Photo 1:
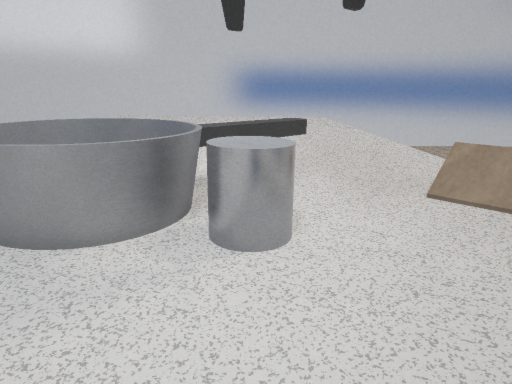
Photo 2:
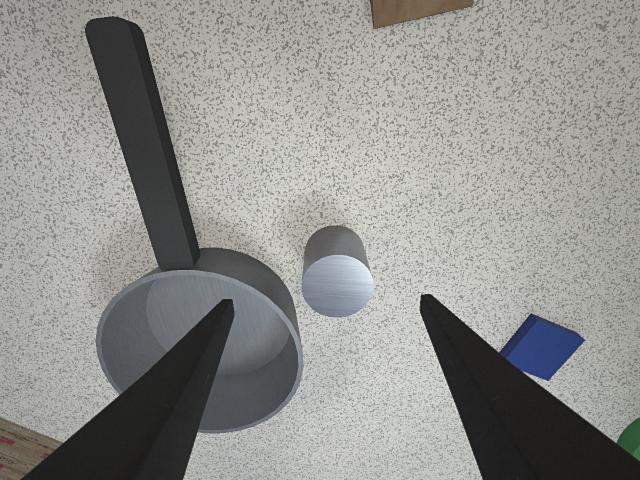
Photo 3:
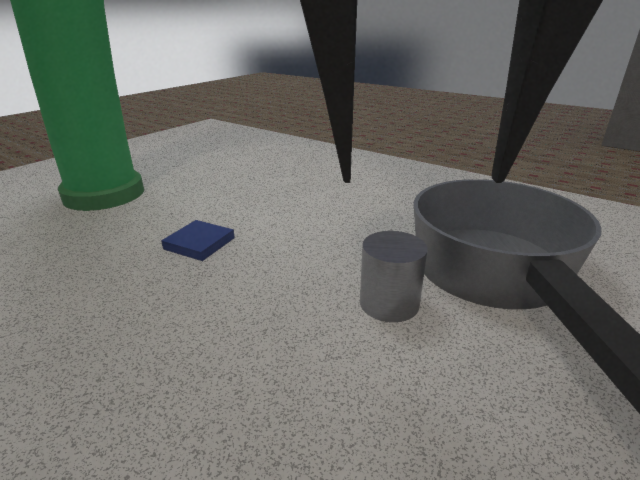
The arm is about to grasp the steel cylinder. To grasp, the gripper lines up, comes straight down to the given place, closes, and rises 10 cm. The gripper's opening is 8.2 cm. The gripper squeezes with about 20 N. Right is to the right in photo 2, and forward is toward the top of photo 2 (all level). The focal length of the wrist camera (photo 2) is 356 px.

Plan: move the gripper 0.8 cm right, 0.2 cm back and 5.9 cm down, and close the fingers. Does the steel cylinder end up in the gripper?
No

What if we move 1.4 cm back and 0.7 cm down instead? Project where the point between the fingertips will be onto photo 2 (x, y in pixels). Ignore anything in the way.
[326, 321]

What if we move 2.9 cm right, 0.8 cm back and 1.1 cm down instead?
[386, 305]

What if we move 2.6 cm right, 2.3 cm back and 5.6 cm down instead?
[366, 284]

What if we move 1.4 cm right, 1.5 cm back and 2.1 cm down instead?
[353, 307]

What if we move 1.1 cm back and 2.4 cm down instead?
[325, 297]

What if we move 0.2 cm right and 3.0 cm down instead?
[329, 272]

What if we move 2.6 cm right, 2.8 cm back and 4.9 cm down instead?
[368, 299]

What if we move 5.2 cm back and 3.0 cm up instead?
[326, 448]
